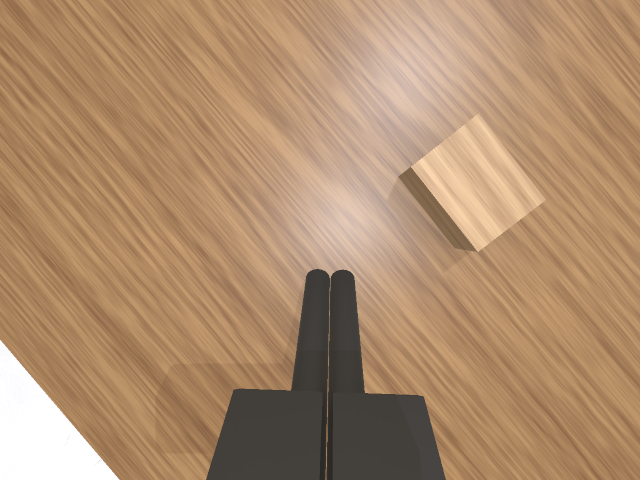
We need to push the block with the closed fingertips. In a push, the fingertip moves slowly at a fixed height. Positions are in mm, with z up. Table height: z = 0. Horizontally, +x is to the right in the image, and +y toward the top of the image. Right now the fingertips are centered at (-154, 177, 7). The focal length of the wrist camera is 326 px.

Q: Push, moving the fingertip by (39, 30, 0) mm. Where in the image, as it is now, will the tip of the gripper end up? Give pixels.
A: (443, 204)

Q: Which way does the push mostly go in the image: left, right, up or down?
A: right

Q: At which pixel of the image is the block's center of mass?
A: (465, 187)

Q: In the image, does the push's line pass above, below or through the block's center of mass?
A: Through it

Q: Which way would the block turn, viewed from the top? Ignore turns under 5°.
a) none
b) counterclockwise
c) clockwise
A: a
